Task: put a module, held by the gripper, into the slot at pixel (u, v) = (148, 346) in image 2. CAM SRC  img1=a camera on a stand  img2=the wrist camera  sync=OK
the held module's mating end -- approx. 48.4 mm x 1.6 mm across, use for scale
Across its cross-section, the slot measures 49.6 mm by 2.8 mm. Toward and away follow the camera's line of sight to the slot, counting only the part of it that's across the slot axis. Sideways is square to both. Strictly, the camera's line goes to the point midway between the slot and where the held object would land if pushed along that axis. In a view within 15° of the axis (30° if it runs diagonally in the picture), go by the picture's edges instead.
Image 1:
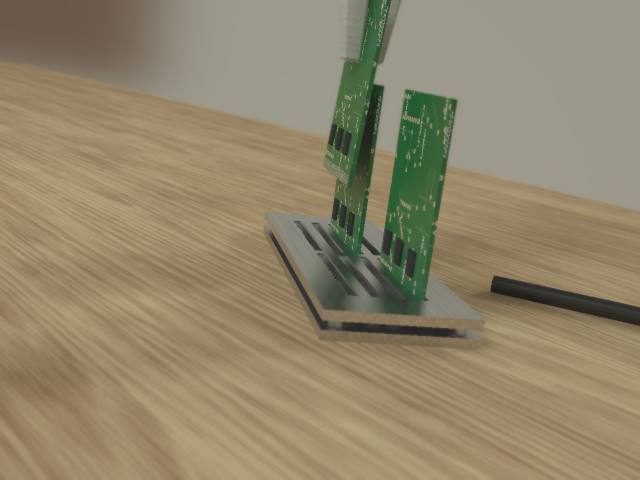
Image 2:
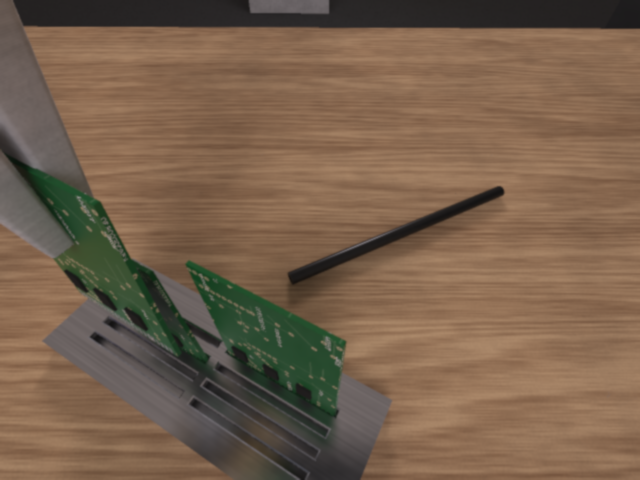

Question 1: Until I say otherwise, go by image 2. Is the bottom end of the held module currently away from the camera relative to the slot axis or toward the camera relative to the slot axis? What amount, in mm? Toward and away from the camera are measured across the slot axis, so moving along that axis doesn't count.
toward, 2.8 mm
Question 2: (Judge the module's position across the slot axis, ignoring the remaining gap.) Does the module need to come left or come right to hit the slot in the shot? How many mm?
Left, 0.7 mm
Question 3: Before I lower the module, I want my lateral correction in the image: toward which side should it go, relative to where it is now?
The left.
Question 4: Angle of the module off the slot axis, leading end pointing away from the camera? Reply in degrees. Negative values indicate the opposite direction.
0
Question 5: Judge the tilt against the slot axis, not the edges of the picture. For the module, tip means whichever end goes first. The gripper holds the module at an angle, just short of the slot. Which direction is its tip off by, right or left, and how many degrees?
Left, 4 degrees
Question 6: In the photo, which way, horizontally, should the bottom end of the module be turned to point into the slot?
Right
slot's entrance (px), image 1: (326, 236)
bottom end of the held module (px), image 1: (336, 176)
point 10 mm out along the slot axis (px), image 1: (329, 211)
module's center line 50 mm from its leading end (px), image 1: (363, 45)
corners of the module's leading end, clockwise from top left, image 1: (323, 166), (326, 166), (351, 187), (346, 186)
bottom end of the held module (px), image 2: (128, 321)
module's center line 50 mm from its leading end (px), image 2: (59, 220)
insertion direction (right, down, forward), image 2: [0.00, 0.63, 0.78]
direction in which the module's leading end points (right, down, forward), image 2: [-0.05, 0.68, 0.74]
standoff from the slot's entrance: 24.7 mm
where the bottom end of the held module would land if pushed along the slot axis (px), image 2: (153, 349)
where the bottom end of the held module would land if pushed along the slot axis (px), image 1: (327, 238)
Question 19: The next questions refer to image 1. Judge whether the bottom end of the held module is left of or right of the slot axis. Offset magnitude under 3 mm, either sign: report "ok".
ok
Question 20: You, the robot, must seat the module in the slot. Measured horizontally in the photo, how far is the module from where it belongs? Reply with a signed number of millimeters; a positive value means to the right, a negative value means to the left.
+0.7 mm
